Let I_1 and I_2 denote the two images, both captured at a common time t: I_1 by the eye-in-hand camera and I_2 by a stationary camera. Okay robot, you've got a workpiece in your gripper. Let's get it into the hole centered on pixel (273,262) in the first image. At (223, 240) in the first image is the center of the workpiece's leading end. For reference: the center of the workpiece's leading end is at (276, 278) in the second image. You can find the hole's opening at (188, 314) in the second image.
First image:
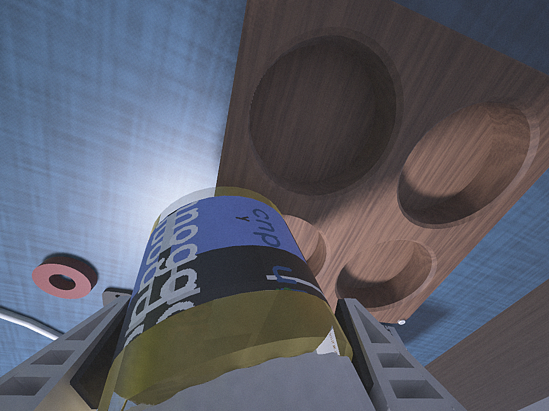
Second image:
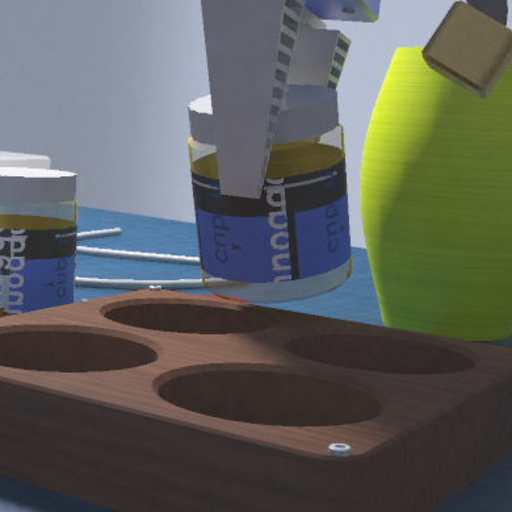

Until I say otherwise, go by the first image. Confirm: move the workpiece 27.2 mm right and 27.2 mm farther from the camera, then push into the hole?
No. Swing the workpiece's tail end 12.3° left and 4.9° closer to the camera, pivoting on its leading end. Then make that move, and slide it straight in.
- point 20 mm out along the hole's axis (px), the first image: (276, 289)
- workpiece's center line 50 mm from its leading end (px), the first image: (238, 359)
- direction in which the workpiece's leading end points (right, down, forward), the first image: [-0.28, -0.55, 0.79]
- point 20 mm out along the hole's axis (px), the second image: (191, 264)
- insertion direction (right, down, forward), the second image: [-0.05, 0.99, 0.12]
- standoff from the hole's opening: 13.8 mm
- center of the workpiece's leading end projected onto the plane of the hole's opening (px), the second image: (274, 312)
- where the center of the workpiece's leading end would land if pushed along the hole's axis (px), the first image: (227, 224)
